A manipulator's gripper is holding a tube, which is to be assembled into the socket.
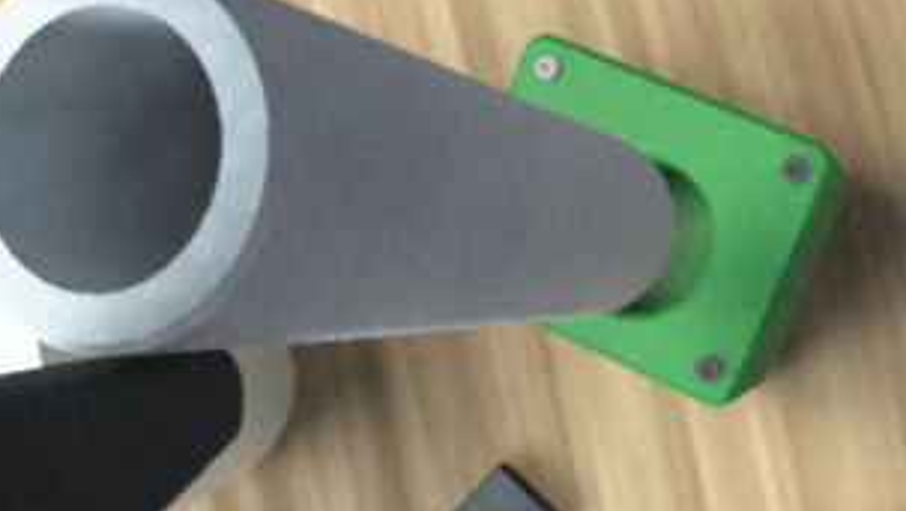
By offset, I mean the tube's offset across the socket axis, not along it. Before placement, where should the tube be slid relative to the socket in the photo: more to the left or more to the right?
It should be slid more to the left.
